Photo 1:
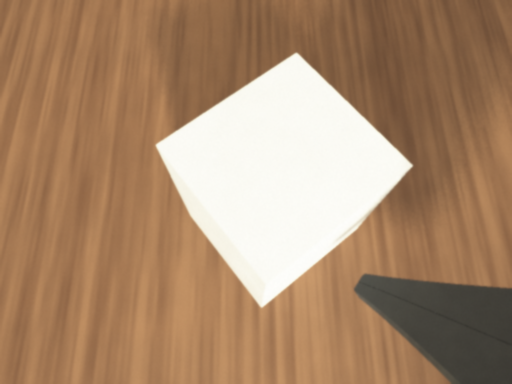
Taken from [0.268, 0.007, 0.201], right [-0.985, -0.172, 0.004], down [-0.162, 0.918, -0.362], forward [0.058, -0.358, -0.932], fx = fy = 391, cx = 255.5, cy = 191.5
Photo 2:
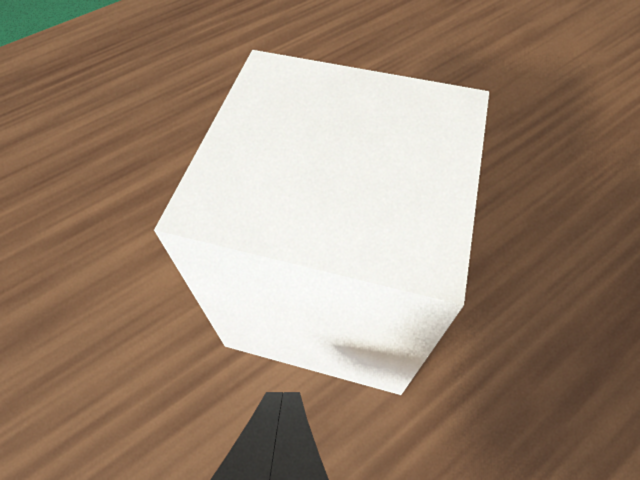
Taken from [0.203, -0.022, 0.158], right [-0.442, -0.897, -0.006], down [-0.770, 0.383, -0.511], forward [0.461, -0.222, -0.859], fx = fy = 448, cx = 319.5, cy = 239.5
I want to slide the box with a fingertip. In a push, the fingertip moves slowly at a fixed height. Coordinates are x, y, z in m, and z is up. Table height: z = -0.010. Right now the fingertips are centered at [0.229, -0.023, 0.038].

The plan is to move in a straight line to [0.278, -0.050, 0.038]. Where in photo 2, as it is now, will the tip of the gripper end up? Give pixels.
[298, 217]

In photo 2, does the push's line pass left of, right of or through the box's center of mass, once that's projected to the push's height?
Left of it

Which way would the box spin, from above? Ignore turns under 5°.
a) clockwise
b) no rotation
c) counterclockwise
a
